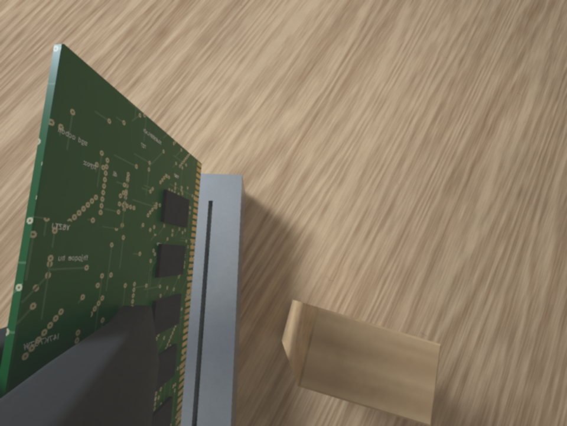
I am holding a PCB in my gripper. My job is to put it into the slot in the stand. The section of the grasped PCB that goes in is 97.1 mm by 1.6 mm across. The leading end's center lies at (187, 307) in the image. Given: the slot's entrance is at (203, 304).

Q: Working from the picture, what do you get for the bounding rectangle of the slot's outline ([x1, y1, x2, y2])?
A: [191, 204, 212, 424]

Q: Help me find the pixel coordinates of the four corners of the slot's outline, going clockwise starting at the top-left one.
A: (208, 204), (212, 204), (196, 423), (191, 424)

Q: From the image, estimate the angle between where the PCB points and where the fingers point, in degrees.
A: 29°

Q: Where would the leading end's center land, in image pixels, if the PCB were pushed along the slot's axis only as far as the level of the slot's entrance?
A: (209, 302)

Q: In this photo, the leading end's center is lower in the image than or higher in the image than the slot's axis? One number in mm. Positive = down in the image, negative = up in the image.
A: -0.5

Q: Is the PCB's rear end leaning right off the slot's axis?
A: no

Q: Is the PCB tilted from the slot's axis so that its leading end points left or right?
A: right

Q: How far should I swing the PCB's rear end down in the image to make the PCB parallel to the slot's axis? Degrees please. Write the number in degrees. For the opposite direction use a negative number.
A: -7

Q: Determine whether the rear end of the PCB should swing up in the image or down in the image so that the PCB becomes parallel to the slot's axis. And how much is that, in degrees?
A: up, 7°

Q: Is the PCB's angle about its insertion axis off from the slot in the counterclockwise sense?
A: No.

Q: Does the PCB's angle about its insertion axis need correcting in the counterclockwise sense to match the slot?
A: Yes.

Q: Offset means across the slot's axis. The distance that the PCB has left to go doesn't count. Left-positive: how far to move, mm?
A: 2.6 mm

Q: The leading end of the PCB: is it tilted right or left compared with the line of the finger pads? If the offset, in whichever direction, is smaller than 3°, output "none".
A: right
